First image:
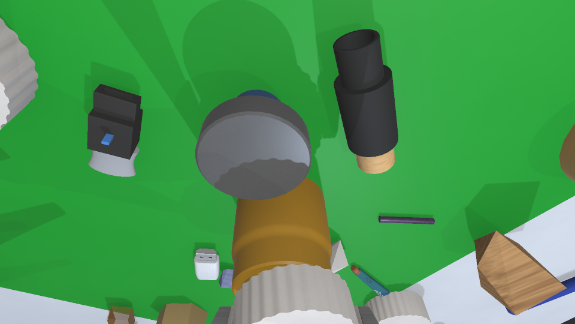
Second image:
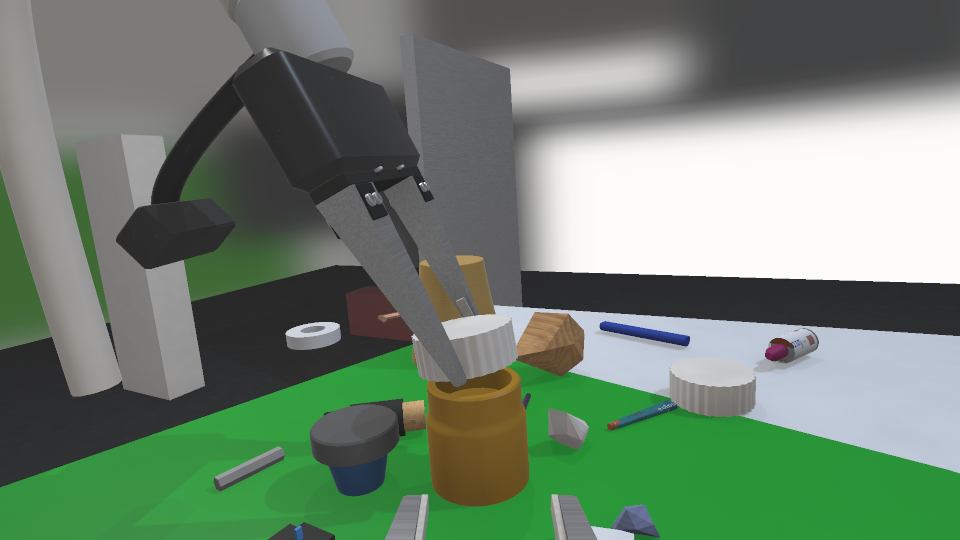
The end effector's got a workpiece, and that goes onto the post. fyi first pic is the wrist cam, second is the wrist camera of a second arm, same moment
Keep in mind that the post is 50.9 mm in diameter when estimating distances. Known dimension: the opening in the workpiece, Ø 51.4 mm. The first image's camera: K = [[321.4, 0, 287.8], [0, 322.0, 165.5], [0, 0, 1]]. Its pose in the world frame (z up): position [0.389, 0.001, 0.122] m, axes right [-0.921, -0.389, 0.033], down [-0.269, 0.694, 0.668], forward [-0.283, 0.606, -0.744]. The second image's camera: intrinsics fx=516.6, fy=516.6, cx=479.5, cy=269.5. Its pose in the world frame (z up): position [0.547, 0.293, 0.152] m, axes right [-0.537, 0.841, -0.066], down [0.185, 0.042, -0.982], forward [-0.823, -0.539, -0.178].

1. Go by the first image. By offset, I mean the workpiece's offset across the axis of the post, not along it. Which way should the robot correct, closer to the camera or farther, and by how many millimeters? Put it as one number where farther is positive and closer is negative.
+3.1 mm
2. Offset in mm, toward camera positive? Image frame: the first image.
3.1 mm
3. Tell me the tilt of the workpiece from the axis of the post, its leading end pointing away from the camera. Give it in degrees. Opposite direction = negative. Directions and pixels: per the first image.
7
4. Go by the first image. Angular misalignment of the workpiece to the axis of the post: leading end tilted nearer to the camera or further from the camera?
Further
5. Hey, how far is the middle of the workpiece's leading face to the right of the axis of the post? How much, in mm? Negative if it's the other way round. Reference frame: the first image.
4.4
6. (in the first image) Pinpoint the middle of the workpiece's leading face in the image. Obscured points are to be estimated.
[292, 301]
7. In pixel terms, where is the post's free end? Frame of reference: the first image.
[282, 290]
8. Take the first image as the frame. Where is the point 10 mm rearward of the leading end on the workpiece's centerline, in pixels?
[294, 322]
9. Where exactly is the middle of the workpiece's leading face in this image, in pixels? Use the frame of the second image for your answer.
[468, 363]
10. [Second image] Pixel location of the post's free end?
[473, 379]
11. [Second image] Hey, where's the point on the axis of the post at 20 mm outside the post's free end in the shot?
[471, 344]
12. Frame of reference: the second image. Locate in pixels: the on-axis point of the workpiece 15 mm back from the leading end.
[463, 337]
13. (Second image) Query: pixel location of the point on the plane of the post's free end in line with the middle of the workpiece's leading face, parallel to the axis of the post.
[469, 376]
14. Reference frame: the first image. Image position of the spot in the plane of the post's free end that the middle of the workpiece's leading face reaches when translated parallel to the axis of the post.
[291, 287]
